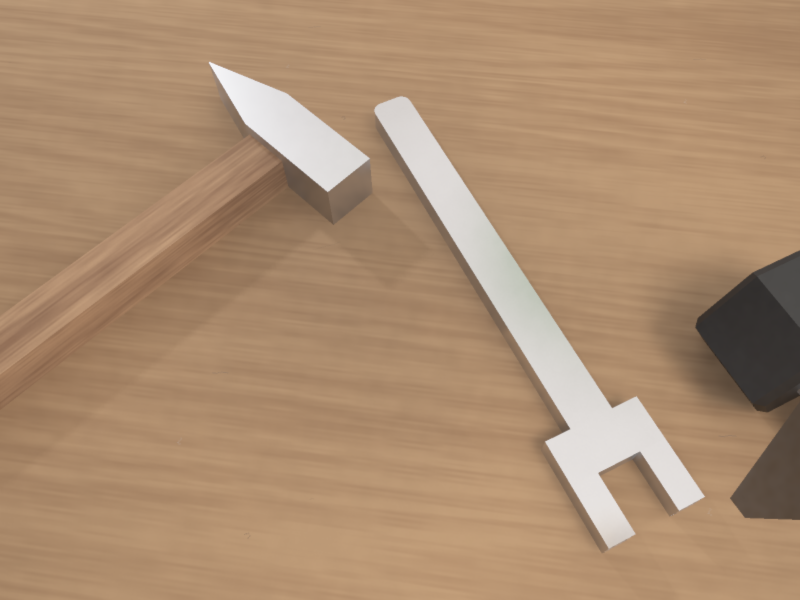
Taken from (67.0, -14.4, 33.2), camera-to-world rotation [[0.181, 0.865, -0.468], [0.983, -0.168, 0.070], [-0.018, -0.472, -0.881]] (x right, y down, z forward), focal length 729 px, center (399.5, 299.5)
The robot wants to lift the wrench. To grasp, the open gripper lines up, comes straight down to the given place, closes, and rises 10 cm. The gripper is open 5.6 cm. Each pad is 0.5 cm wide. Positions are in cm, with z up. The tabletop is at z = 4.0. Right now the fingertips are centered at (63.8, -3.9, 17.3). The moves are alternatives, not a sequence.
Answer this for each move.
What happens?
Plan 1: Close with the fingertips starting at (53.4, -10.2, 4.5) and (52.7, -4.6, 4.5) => It's held firmly, and lifts cleanly.
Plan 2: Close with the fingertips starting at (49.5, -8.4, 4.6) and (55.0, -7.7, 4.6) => A finger hits the wrench on the way in.
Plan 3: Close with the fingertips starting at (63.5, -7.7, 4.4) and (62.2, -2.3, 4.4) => It swings in the fingers, since they grip too far from its center of mass.
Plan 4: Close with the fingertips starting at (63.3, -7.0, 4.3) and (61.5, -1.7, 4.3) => It swings in the fingers, since they grip too far from its center of mass.
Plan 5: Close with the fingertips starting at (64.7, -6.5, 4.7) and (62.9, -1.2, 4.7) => The fingers miss it, and close on air.
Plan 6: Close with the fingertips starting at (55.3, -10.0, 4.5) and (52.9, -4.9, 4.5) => It's held firmly, and lifts cleanly.
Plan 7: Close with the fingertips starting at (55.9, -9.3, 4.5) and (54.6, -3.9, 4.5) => It's held firmly, and lifts cleanly.
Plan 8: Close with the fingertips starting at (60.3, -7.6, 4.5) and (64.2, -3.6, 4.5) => A finger hits the wrench on the way in.
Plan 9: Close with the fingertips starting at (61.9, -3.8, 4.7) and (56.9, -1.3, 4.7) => A finger hits the dumbbell on the way in.
